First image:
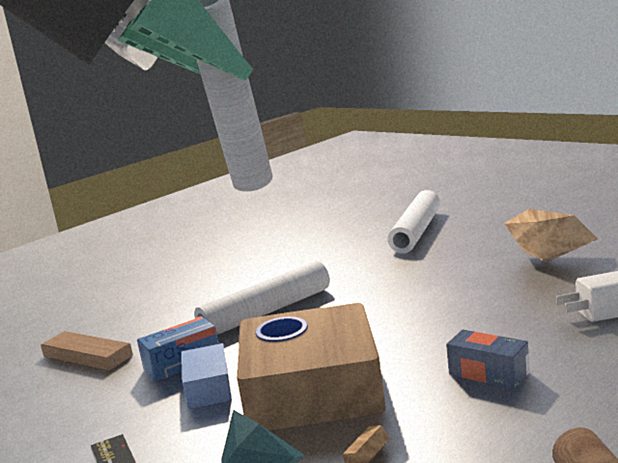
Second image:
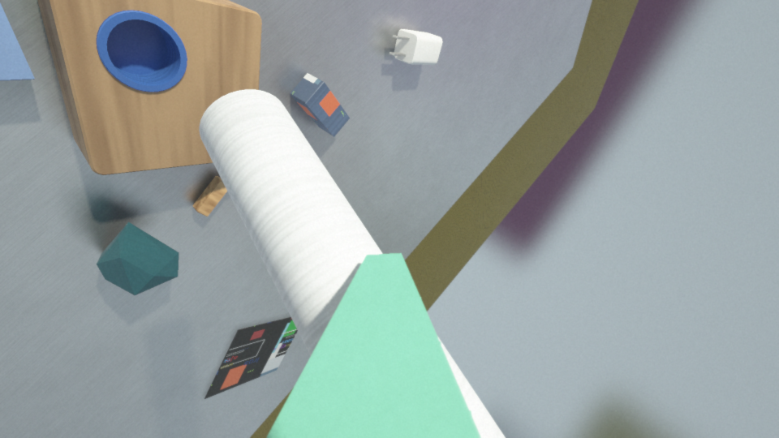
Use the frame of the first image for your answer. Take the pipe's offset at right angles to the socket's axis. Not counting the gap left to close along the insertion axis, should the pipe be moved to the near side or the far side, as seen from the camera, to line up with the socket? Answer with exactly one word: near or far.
near
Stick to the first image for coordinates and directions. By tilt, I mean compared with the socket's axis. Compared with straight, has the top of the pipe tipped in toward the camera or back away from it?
It has tipped 17.9 degrees in toward the camera.
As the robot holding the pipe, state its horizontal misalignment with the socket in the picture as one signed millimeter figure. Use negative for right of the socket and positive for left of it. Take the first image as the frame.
+3 mm
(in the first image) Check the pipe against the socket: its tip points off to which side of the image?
Right
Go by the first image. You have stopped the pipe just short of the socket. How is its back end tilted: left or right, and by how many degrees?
Left, 4.9°
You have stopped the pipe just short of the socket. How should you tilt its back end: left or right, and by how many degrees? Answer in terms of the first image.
Right, 4.9°
